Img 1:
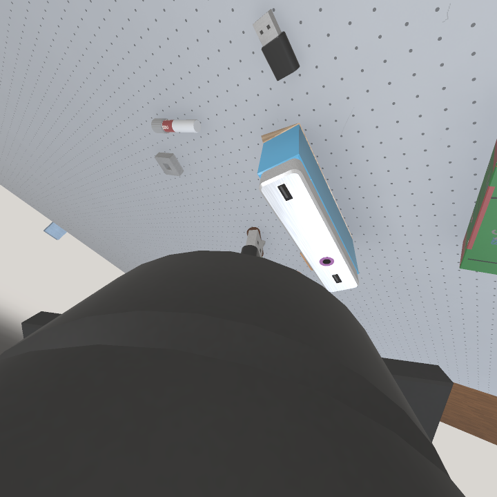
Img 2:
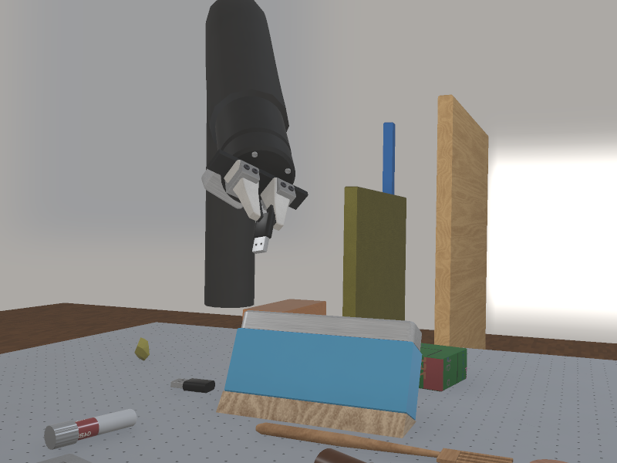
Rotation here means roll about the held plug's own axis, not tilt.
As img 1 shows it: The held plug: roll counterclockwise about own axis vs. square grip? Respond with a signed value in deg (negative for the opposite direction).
16.1
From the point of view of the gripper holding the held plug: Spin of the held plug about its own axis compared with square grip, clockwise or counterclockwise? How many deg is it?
Counterclockwise, 16.1 degrees
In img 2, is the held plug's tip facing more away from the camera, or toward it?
Toward
